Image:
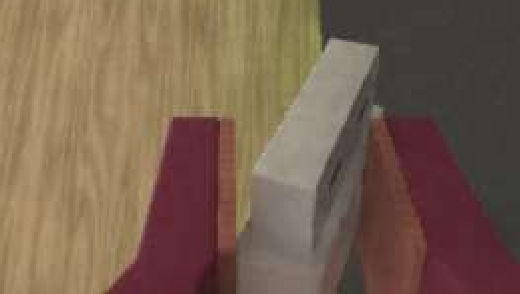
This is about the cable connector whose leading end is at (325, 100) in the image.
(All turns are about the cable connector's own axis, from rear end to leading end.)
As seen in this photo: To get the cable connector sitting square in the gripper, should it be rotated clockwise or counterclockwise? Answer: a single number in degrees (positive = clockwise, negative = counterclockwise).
-22

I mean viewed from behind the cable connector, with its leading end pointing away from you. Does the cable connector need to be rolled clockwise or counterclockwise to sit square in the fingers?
Clockwise

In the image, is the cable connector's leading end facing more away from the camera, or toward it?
Toward

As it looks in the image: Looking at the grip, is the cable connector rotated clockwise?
Yes
